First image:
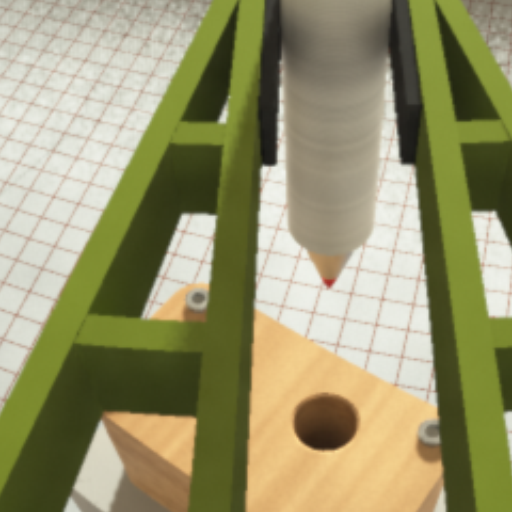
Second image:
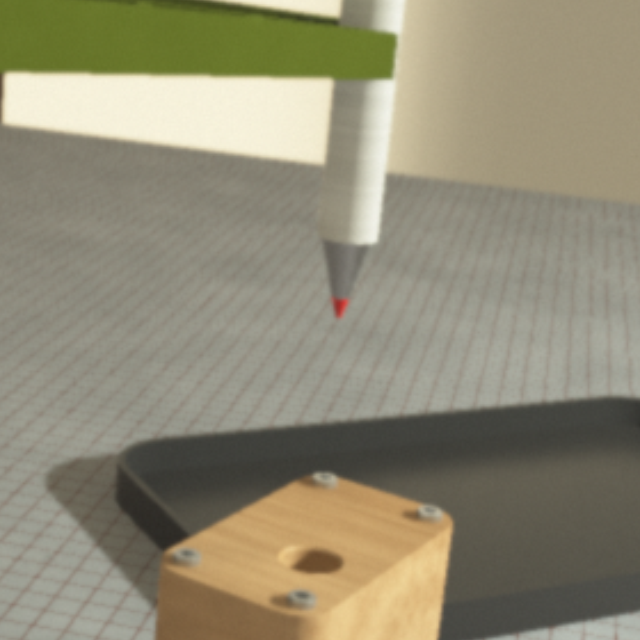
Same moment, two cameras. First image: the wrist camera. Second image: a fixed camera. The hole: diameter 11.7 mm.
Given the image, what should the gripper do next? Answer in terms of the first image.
It's lined up and straight, so guide it straight in.
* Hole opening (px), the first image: (325, 422)
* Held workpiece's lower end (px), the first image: (329, 284)
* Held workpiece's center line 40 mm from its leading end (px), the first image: (334, 86)
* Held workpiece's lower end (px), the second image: (338, 316)
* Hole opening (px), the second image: (311, 559)
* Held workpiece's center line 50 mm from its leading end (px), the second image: (367, 49)
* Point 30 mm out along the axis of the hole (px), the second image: (327, 414)
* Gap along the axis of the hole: 49 mm
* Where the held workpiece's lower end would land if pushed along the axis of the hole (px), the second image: (311, 559)
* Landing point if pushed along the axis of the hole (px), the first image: (325, 422)
